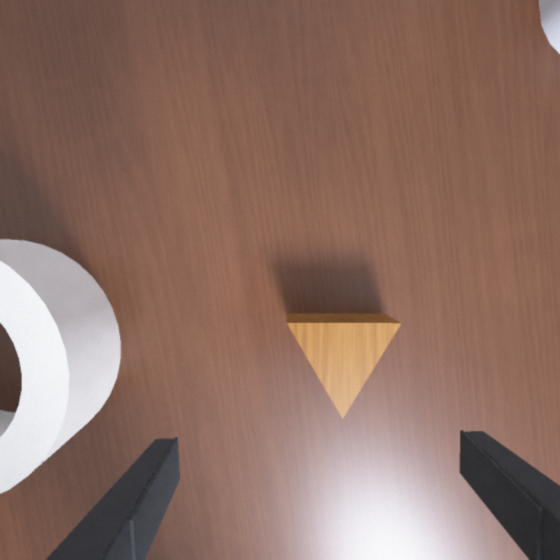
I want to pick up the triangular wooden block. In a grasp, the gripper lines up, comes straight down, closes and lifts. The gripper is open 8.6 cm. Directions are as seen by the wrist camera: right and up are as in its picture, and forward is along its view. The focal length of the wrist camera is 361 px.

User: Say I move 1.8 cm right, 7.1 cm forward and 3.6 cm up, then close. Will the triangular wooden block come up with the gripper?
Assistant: Yes.
